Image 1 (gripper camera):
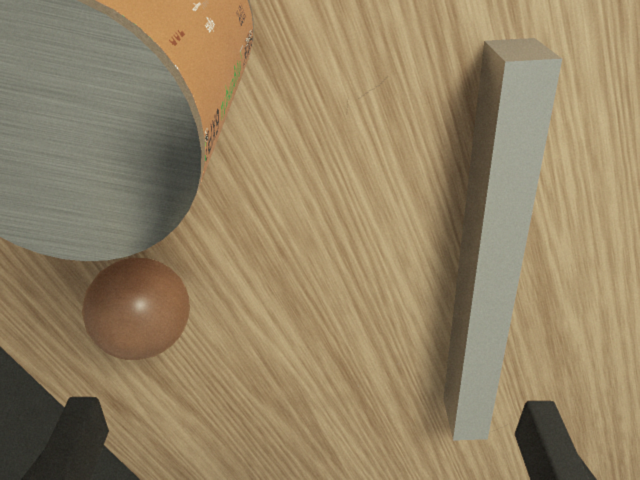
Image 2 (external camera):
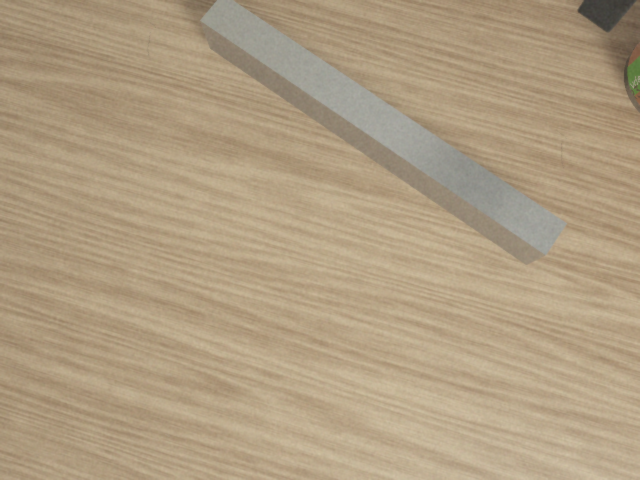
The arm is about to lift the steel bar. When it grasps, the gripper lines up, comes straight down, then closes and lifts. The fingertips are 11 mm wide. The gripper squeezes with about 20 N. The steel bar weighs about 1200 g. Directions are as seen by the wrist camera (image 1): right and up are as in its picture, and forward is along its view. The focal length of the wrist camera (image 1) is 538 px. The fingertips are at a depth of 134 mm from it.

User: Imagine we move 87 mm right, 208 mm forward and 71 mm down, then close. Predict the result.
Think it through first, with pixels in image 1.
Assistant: Open fingertips: (372, 420) and (534, 421)
Their height above the table: 17 mm
Way in: clear.
The fingers overlap it by 14 mm from their tips.
Width at the pads: 20 mm
Once gripped, the pads press on it head-on.
Weight: about 1200 g
Center of mass: (486, 276), 114 mm horizontally from the middle of where it's gripped
That's more twist than the pads can resist.
Answer: It swings in the fingers, since they grip too far from its center of mass.

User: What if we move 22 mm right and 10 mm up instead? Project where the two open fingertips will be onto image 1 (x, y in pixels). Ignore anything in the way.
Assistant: (195, 374) and (608, 378)

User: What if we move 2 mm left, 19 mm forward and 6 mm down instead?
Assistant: (122, 414) and (486, 417)

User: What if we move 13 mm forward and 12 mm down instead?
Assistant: (123, 443) and (501, 446)

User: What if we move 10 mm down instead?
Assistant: (104, 454) and (518, 457)

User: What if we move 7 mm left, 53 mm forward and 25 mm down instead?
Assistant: (146, 437) and (442, 440)

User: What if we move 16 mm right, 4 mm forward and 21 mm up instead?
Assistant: (173, 324) and (574, 328)

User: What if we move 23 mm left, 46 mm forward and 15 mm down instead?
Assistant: (91, 414) and (399, 417)
